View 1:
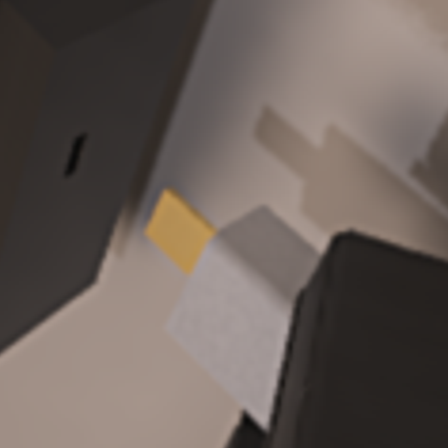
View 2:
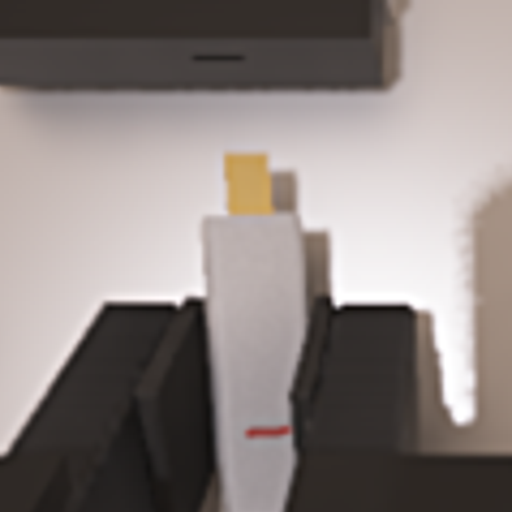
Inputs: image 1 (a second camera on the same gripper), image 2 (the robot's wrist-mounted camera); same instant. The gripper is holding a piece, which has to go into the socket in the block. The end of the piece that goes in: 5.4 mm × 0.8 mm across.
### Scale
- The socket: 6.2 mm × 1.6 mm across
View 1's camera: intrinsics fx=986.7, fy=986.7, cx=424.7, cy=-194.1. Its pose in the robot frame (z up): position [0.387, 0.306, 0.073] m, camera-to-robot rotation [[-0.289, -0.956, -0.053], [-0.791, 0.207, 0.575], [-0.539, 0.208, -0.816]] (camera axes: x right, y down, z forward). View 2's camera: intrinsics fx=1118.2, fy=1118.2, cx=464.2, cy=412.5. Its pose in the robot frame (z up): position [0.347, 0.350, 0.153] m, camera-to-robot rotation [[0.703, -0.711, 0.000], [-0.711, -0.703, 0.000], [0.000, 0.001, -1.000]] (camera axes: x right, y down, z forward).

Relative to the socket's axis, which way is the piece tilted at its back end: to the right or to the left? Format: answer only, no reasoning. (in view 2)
right
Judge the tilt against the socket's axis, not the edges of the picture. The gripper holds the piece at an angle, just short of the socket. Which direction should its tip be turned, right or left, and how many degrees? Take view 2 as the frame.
Right, 4 degrees
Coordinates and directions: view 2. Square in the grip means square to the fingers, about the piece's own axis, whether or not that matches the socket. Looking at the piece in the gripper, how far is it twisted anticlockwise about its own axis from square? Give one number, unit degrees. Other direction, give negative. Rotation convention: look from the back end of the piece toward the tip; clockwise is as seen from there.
-16
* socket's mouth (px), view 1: (76, 155)
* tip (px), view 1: (157, 209)
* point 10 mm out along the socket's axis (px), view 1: (138, 220)
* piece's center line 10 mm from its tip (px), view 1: (228, 276)
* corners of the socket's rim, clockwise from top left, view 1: (75, 139), (88, 131), (76, 170), (63, 178)
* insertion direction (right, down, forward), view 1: [-0.76, -0.53, 0.37]
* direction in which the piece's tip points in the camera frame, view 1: [-0.79, -0.48, 0.39]
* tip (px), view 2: (245, 153)
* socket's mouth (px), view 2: (218, 58)
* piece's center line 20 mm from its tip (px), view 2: (256, 315)
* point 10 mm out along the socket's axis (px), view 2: (218, 139)
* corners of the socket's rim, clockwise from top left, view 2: (191, 56), (242, 56), (244, 60), (194, 60)
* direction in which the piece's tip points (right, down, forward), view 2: [-0.07, -1.00, 0.00]
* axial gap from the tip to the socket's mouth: 12 mm
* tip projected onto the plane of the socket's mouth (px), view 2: (245, 58)
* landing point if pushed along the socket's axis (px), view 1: (83, 133)
